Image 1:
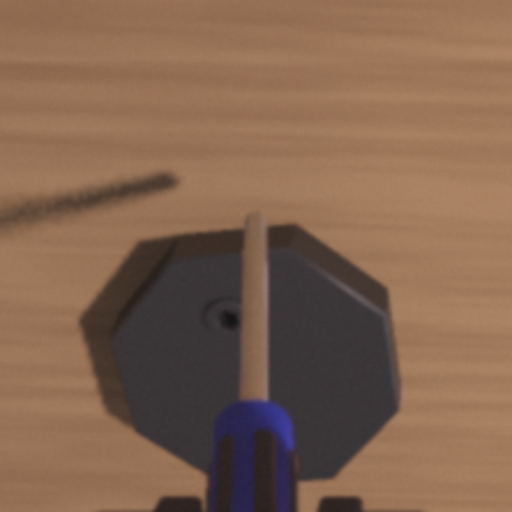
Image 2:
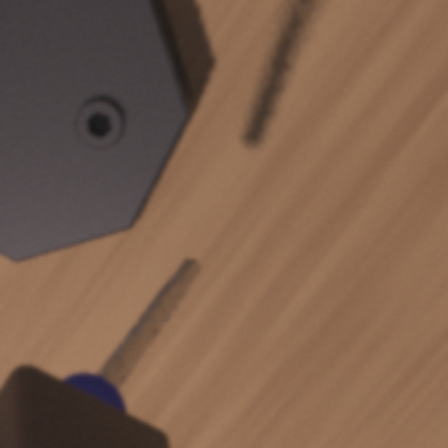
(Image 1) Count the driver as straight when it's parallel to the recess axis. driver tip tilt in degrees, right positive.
-6.6

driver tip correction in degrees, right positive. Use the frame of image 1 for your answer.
6.6

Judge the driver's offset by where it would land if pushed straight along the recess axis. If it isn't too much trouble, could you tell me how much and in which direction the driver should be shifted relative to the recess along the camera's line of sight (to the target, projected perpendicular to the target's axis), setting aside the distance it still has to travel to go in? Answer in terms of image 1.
29.9 mm away from the camera

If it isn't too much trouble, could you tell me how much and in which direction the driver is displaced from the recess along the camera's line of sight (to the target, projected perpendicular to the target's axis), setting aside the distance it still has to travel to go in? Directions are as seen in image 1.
29.9 mm toward the camera

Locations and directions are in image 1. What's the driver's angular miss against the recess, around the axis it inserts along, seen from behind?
16.7 degrees counterclockwise

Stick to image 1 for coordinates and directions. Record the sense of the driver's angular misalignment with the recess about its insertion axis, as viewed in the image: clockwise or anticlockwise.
anticlockwise

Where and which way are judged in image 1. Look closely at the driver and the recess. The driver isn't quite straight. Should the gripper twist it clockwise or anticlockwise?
clockwise
